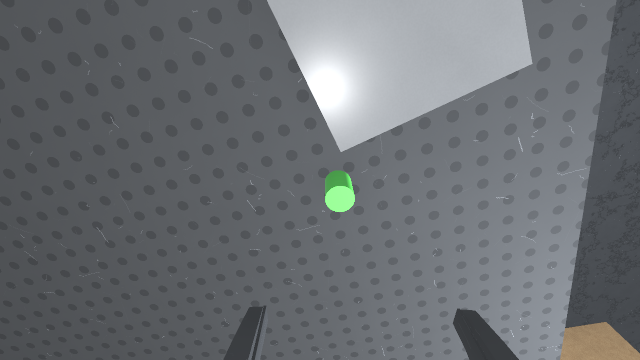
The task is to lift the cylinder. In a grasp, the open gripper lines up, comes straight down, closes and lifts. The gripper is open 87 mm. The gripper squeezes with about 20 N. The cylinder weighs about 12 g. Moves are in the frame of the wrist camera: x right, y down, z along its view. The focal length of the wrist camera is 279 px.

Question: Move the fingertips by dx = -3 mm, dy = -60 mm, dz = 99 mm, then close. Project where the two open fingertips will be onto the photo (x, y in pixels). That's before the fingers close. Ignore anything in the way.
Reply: (286, 181) and (392, 183)

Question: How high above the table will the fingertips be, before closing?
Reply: 15 mm

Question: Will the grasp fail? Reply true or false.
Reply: false

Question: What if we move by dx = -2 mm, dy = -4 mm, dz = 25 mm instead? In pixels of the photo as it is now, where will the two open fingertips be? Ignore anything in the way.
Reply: (272, 284) and (429, 287)

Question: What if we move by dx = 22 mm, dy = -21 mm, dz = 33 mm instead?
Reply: (315, 248) and (464, 251)

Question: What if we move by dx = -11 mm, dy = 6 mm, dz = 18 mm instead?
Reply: (253, 308) and (417, 310)

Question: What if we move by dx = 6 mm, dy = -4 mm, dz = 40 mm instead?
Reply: (289, 274) and (432, 276)
